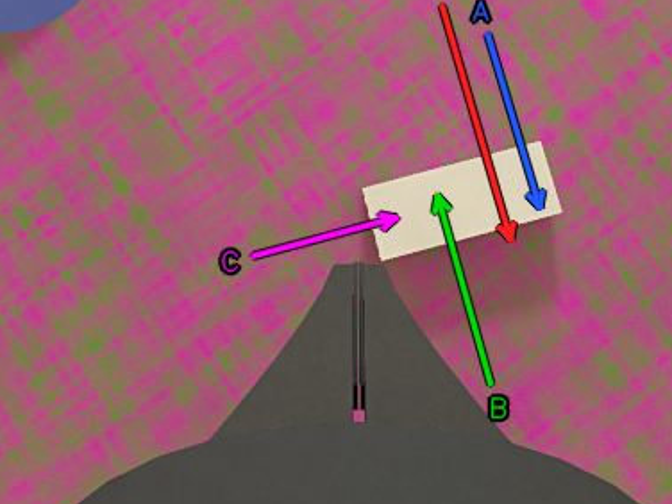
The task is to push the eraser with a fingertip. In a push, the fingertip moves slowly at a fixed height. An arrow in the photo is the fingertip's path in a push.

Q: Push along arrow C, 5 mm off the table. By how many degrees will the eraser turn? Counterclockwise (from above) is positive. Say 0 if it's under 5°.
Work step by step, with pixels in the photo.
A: The push goes from (253, 255) to (395, 217).
In the photo, it goes mostly right.
The center of mass is at (459, 201).
The push's line passes through the center of mass.
Pushing right, through the center of mass, slides it with almost no turn.
Answer: 0
